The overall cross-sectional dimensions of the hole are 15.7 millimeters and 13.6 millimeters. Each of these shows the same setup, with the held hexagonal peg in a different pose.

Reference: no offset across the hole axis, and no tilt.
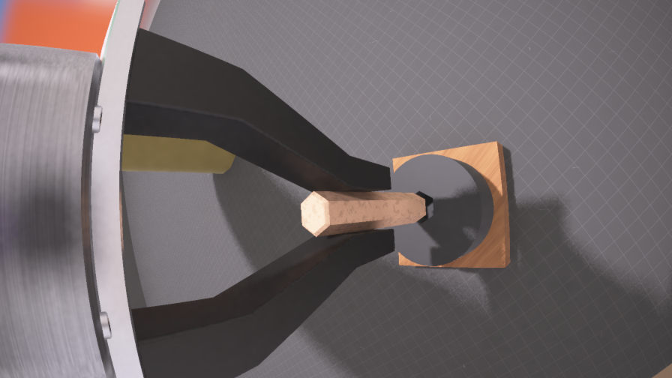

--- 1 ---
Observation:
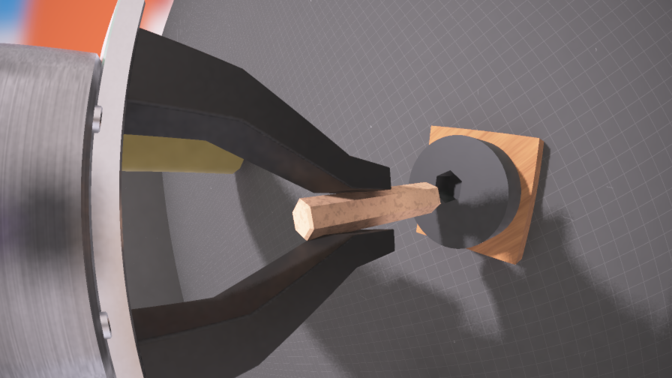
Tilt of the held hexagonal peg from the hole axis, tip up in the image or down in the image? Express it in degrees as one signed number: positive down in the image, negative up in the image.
-3.3
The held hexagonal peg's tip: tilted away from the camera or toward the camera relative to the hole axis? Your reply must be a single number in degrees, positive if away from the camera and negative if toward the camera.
-8.2
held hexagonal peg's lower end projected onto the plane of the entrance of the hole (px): (442, 195)
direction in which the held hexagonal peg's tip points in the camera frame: [0.83, -0.10, 0.55]

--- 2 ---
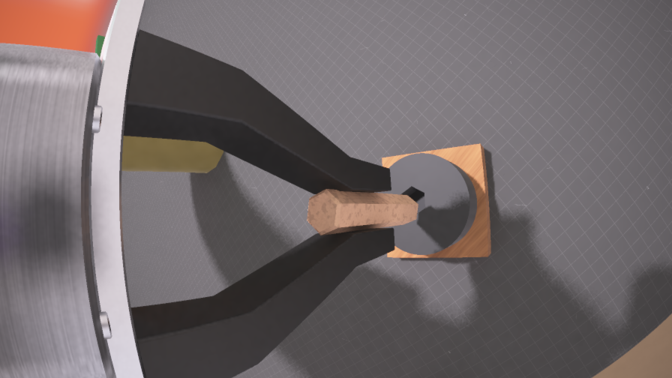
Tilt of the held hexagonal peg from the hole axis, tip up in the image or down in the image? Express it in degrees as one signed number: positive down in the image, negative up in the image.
0.2
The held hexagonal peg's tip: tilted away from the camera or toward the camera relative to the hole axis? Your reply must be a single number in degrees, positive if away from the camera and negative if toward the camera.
-0.1
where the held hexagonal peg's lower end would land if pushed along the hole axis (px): (418, 209)
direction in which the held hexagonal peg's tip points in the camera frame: [0.58, 0.04, 0.82]

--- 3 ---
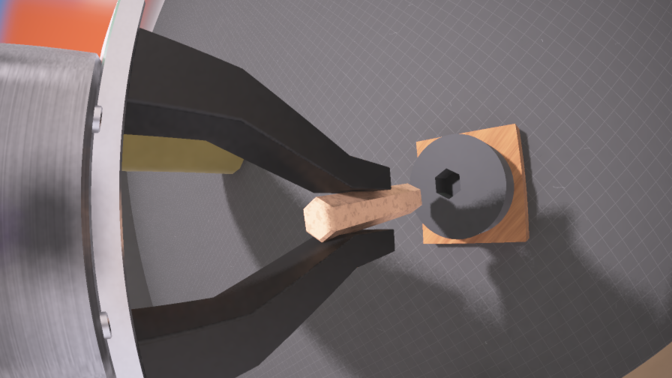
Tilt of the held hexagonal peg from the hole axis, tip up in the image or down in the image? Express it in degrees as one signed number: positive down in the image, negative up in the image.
-5.4
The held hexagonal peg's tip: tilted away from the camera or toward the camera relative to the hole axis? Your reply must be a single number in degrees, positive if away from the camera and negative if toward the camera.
3.7
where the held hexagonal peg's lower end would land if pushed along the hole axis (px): (429, 197)
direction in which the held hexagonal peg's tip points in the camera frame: [0.62, -0.09, 0.78]

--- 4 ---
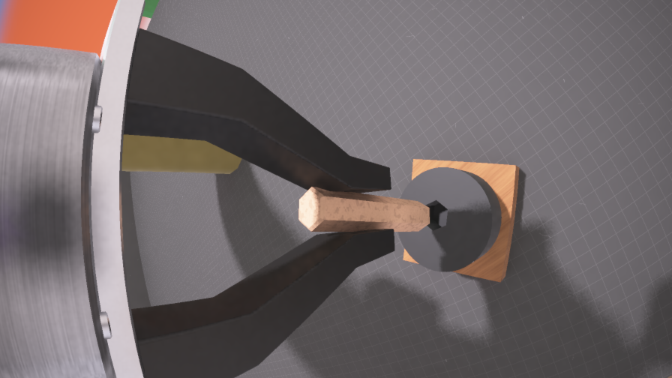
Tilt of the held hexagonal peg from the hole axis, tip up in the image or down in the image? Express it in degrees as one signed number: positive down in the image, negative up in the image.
5.2
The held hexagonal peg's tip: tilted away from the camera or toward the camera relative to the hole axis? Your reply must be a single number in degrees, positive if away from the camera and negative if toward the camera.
-3.7
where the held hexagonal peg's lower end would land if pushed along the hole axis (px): (434, 214)
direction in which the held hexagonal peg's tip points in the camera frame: [0.72, 0.09, 0.69]

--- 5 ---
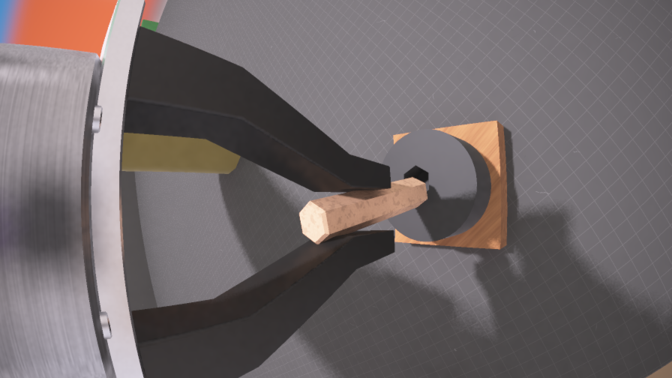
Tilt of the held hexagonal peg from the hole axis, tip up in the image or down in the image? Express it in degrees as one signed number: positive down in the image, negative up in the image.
-9.1
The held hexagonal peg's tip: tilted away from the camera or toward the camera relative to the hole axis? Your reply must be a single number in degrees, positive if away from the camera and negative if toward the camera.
0.9
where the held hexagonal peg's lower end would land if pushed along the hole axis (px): (420, 192)
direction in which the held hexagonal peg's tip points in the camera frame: [0.69, -0.15, 0.71]

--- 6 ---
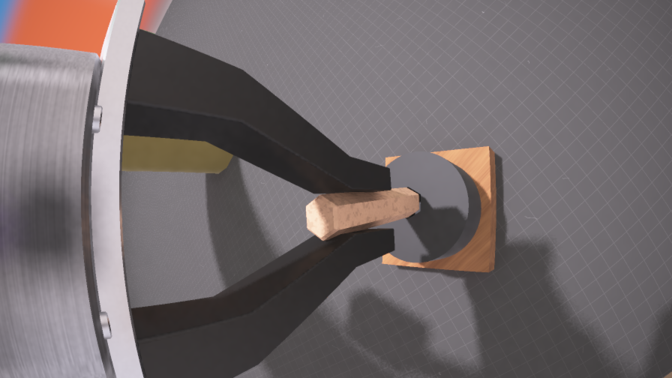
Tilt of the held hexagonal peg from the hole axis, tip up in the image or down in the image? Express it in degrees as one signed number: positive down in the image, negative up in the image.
-8.2
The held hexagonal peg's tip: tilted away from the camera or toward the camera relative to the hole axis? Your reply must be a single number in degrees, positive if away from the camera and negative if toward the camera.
5.6
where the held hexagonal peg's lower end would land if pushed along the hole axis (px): (411, 202)
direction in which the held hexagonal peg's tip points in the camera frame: [0.60, -0.05, 0.80]

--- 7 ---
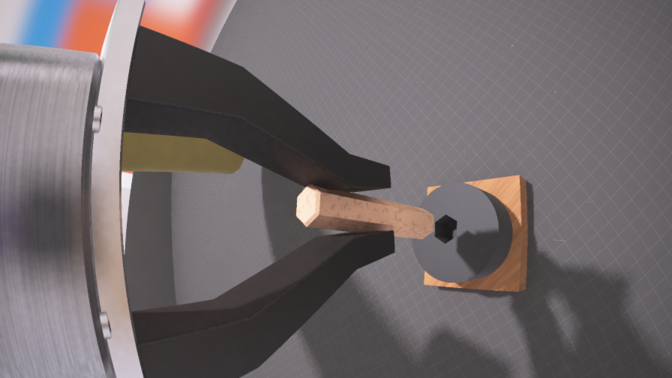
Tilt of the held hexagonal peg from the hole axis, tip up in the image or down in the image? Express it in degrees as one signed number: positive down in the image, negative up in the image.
0.0
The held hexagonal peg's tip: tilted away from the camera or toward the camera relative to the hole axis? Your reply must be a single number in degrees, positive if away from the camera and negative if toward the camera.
0.0
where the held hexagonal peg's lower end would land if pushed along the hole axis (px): (453, 228)
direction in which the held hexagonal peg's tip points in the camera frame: [0.76, 0.16, 0.62]
